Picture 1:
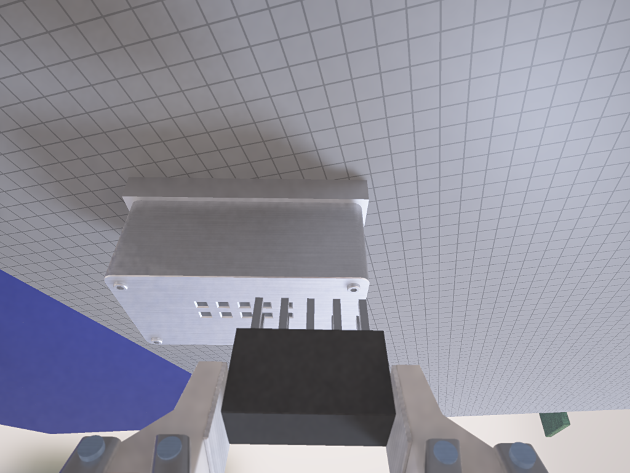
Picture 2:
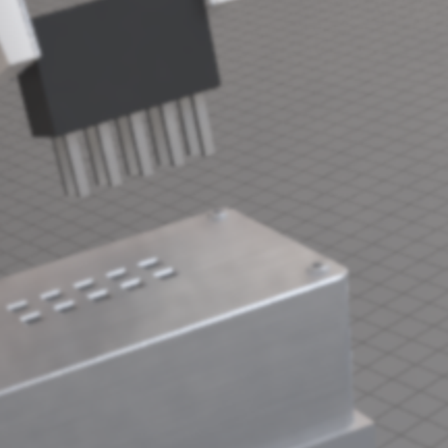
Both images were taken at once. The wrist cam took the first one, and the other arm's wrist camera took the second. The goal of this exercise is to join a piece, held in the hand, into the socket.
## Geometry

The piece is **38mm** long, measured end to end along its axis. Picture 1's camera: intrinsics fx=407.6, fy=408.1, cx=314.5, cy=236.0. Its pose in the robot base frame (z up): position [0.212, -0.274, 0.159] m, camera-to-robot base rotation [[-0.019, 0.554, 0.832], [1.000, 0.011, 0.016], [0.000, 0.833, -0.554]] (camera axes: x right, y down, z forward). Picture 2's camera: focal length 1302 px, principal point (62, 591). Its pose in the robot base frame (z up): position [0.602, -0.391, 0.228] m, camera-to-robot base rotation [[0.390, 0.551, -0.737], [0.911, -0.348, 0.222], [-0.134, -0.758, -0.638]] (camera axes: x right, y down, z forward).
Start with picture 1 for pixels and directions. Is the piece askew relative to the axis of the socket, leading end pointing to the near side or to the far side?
Far side
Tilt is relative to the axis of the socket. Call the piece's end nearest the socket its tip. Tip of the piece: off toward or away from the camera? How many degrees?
Away, 11°
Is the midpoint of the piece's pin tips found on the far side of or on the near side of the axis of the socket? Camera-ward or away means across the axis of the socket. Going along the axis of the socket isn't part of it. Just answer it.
Near side
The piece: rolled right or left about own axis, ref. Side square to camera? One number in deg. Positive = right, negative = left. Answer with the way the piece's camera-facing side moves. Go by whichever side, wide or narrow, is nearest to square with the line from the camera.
0
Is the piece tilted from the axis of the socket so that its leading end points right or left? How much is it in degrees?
Right, 2 deg
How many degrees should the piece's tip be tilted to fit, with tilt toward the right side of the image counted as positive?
-2°
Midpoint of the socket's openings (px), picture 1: (245, 310)
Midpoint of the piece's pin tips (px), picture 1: (310, 309)
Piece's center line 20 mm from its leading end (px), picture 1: (309, 364)
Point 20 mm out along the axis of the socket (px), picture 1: (239, 360)
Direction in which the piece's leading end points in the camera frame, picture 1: [0.01, -0.64, 0.77]
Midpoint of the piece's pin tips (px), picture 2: (139, 174)
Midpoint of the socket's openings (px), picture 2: (94, 290)
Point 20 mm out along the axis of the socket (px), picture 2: (79, 201)
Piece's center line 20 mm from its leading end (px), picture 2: (119, 85)
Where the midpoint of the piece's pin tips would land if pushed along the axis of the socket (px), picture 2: (147, 228)
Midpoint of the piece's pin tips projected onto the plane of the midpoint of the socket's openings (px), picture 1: (310, 275)
